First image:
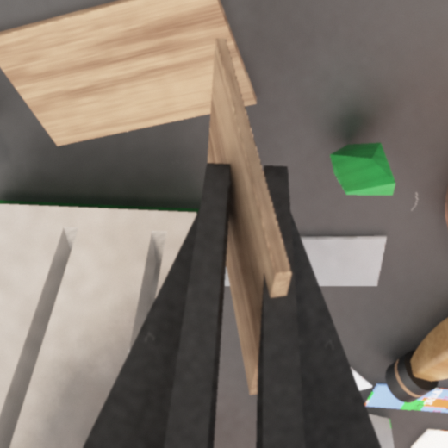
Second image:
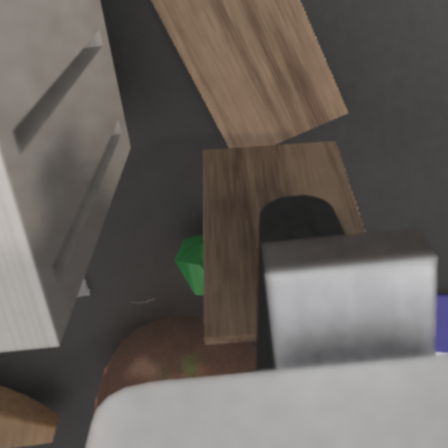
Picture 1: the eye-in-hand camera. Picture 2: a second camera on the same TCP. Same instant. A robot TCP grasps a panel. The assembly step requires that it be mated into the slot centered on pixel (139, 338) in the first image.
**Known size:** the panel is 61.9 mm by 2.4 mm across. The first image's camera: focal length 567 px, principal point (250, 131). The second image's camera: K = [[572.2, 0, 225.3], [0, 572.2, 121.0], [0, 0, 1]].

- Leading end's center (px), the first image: (230, 258)
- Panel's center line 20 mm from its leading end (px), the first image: (237, 199)
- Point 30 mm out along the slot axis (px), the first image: (125, 265)
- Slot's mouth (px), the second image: (95, 183)
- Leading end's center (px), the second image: (203, 230)
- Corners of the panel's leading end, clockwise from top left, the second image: (202, 150), (203, 157), (204, 343), (203, 336)
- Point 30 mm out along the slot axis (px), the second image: (231, 168)
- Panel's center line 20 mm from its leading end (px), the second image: (284, 224)
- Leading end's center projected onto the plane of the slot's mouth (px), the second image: (120, 238)
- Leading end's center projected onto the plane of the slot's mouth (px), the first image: (229, 306)
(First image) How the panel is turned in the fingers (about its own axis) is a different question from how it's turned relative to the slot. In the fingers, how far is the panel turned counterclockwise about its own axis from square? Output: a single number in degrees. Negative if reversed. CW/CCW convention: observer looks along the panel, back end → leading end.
12
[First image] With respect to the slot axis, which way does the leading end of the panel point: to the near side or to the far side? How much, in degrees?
Near side, 1°
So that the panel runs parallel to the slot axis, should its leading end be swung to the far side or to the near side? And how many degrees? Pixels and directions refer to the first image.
Far side, 1°
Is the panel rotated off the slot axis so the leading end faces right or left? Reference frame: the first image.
Left
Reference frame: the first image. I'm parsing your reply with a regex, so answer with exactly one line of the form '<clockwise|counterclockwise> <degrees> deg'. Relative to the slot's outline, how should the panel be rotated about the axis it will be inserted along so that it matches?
clockwise 12 deg
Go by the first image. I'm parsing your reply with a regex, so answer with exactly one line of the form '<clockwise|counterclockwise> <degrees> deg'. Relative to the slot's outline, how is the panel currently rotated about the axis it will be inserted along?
counterclockwise 12 deg
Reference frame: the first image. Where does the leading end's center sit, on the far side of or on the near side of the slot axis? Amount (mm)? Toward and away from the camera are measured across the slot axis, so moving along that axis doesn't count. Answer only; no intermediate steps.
Far side, 5 mm
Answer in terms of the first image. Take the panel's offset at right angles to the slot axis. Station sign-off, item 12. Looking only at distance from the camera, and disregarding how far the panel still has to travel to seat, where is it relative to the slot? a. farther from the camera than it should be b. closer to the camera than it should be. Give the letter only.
a
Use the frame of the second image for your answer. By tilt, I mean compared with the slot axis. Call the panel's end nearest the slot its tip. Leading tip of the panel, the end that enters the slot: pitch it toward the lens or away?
Away
